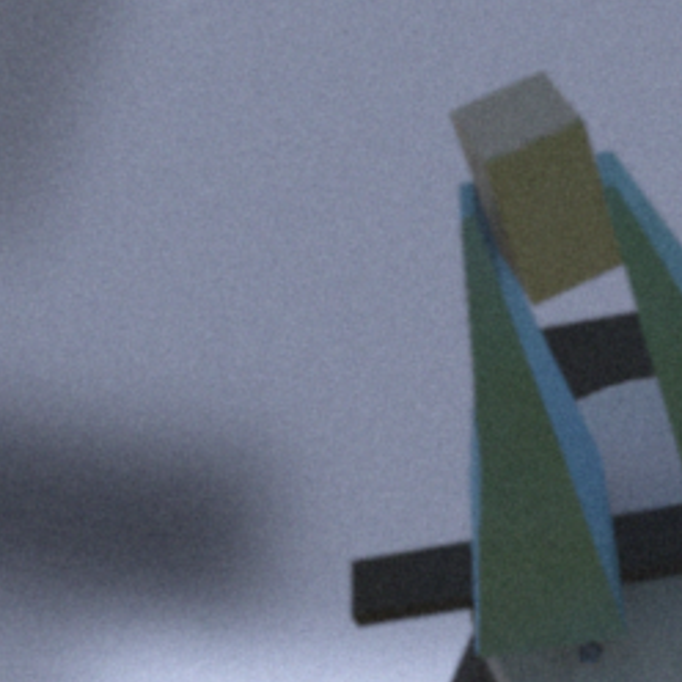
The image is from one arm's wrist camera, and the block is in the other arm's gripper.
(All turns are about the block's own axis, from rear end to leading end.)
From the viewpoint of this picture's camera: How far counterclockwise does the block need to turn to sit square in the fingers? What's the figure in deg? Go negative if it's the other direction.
-19
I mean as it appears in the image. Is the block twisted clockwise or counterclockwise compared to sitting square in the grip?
counterclockwise
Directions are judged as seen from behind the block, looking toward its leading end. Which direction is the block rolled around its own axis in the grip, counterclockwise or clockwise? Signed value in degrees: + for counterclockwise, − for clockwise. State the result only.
-19
